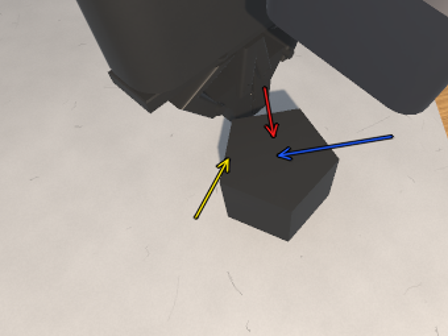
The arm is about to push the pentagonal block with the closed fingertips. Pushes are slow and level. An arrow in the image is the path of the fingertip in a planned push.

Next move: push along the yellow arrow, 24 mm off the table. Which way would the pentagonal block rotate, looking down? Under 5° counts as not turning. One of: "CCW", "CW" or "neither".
CW
